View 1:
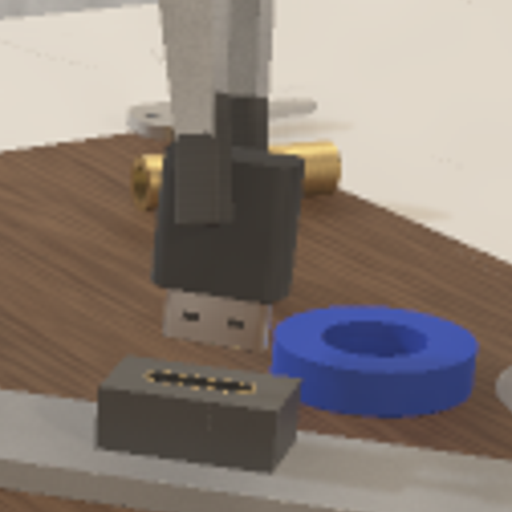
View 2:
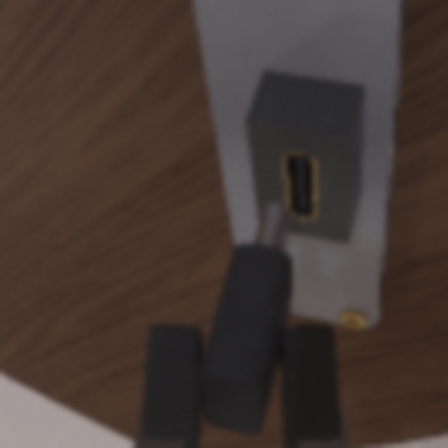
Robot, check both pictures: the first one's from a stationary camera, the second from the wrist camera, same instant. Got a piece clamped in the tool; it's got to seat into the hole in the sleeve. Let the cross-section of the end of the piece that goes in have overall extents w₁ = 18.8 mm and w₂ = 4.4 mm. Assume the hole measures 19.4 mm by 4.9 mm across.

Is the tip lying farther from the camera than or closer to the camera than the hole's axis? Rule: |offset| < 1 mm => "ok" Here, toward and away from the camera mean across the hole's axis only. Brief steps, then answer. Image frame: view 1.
View 1: tip at (214, 341), hole at (200, 382)
View 2: tip at (276, 232), hole at (300, 186)
Let g be the gap along the axis, d the offset away from view 1's camera, and s the offset to the right in view 1
s ≈ 1.8 mm
In view 1 it looks 7.3 mm out along the axis: 0.94 g + 0.34 d = 7.3
In view 2 it looks -1.9 mm across the axis (right is positive): 0.91 d + 0.42 s = -1.9
Solving: g = 8.8 mm, d = -2.9 mm
Answer: closer
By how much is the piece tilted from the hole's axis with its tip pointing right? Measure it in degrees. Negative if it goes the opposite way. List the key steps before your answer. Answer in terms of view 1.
Tip at (214, 341)
30 mm back along its center line: (232, 175)
If it were straight, that would be at (228, 176)
The difference has a component of 4.0 px right
At about 5.87 px/mm, that's 4.0 / 5.87 = 0.7 mm
Its back end leans asin(0.7 / 30) = 1° that way, so its tip points left
Answer: -1
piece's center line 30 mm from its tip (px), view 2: (236, 386)
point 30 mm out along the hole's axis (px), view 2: (256, 333)
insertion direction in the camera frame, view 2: [0.27, -0.82, 0.51]
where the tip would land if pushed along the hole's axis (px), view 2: (288, 192)
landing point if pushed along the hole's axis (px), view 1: (210, 388)
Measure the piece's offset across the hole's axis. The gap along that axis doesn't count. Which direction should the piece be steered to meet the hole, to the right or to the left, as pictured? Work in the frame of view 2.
It should be steered to the right.
